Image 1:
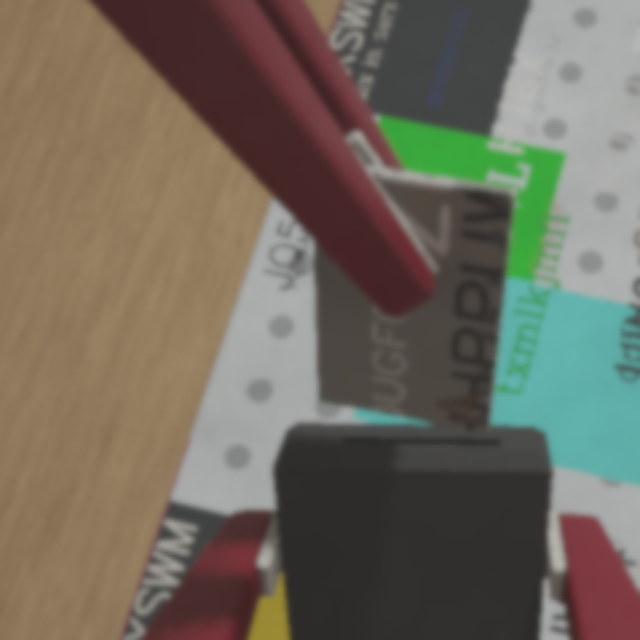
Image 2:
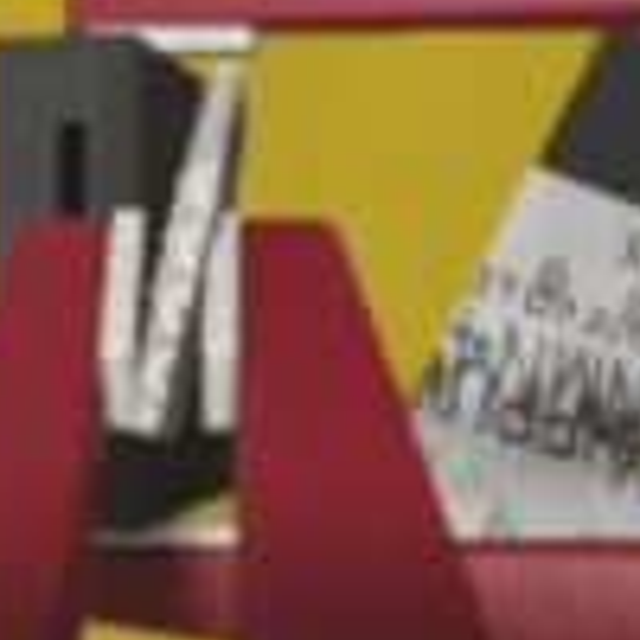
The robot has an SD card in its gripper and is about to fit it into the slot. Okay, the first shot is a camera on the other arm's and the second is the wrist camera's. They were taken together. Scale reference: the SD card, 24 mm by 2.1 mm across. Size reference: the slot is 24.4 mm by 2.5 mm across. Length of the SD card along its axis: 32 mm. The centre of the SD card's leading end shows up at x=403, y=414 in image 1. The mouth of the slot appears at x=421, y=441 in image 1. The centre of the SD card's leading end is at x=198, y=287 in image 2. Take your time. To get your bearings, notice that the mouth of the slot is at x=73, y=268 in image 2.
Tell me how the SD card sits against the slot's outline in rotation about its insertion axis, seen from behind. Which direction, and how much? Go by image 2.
Clockwise, 13 degrees
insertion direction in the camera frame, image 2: [0.11, 0.04, 0.99]
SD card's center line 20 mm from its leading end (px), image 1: x=408, y=274

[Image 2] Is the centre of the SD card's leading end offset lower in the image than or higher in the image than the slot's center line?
lower

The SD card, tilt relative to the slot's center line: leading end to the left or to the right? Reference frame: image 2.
left
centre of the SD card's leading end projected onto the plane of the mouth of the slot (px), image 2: x=218, y=290
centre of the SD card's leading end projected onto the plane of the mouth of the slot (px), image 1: x=404, y=478

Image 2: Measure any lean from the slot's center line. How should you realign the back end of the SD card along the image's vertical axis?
Tilt it down

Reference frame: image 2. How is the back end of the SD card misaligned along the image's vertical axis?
Tilted up
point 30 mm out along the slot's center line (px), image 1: x=420, y=240
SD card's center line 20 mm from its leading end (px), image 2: x=190, y=264
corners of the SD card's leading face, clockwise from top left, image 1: x=322, y=395, x=490, y=427, x=487, y=435, x=317, y=402

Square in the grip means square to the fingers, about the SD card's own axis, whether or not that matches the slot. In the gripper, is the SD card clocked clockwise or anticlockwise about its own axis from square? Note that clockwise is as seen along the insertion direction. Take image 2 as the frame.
clockwise
